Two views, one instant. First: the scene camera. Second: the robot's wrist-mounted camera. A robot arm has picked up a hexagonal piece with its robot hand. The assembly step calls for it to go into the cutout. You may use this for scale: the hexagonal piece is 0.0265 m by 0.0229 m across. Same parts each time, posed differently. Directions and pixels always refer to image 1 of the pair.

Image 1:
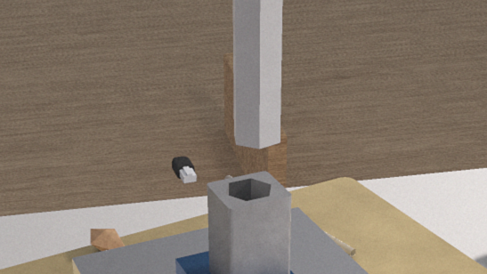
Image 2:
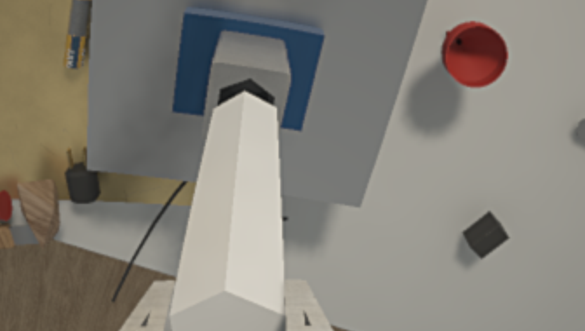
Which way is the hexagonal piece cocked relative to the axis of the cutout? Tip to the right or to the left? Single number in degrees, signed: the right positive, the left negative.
0.0
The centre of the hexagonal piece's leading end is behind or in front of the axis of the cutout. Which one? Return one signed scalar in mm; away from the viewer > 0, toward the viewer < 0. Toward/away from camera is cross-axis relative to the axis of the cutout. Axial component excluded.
2
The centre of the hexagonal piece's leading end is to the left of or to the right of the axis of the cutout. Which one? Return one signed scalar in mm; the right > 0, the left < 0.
4

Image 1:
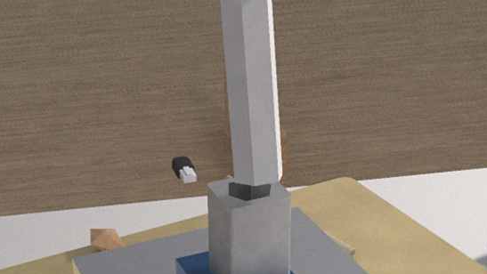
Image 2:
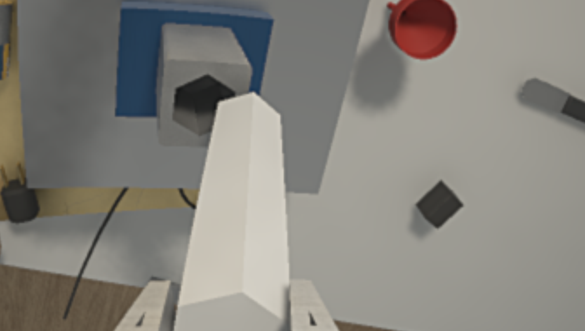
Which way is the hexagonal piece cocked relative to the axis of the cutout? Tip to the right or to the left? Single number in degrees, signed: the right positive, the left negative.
4.0
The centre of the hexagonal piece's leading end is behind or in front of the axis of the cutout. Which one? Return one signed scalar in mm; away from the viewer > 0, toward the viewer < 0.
-14
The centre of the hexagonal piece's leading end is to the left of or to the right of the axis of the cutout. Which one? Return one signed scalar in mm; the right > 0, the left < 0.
5

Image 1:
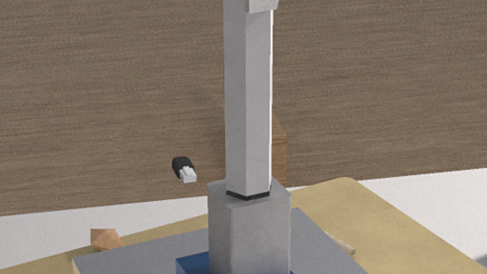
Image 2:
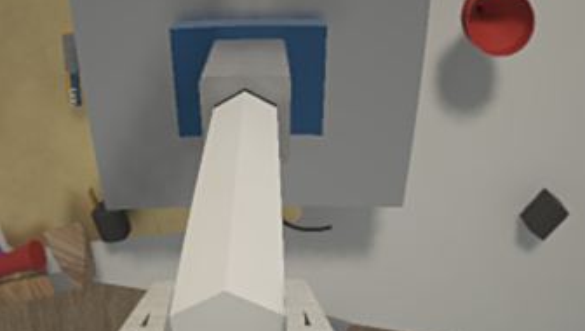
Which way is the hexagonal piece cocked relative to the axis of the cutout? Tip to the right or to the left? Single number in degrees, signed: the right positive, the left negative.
0.0
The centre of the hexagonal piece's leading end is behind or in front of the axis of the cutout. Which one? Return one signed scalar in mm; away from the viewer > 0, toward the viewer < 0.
0
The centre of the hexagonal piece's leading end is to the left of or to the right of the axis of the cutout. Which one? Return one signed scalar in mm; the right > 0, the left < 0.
0

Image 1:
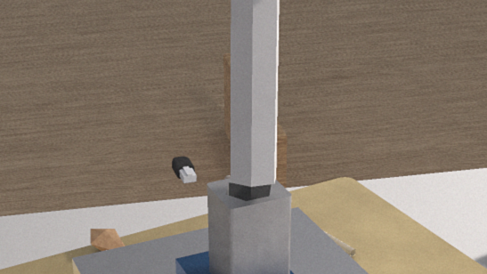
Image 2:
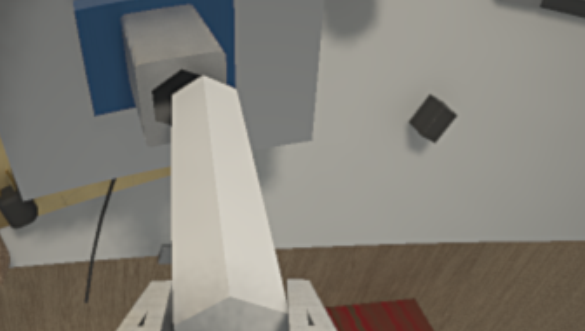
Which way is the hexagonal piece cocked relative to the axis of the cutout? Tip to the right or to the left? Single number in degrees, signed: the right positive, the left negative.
-0.5
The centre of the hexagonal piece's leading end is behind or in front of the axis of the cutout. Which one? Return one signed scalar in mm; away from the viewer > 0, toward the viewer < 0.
-6
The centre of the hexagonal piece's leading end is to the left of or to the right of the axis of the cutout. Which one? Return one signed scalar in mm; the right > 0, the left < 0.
3

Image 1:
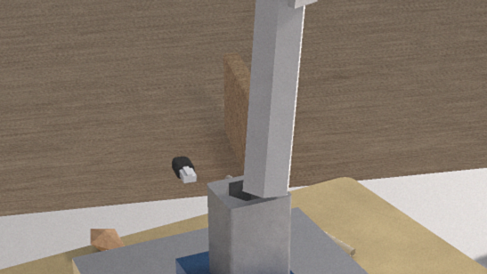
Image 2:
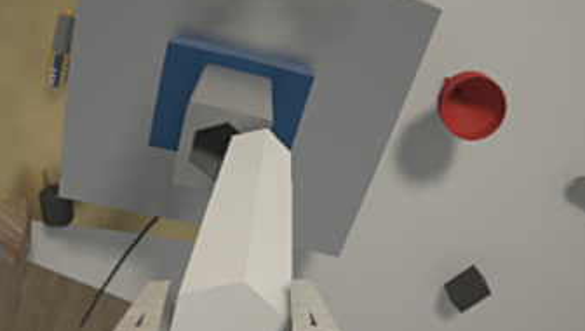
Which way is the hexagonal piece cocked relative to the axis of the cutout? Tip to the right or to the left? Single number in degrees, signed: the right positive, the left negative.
-3.9
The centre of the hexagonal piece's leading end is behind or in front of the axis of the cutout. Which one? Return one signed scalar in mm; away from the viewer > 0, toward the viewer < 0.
-11
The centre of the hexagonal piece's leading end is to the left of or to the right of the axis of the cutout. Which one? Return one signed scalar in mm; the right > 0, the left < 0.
9

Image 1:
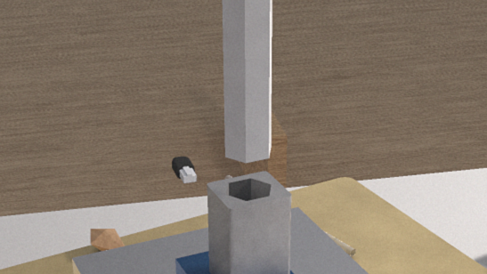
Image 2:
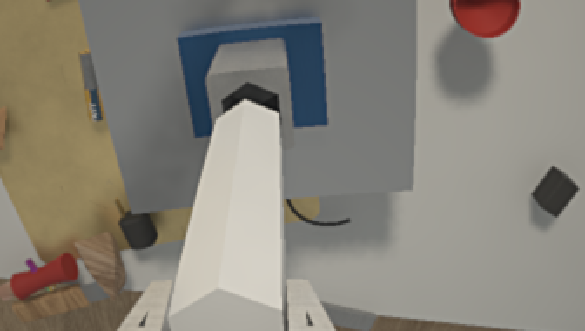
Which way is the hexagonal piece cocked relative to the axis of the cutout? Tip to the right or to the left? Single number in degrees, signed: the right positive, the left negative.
0.2
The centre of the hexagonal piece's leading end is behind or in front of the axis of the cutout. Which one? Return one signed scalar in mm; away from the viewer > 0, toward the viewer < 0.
0
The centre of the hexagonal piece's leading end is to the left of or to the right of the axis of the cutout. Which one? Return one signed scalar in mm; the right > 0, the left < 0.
0
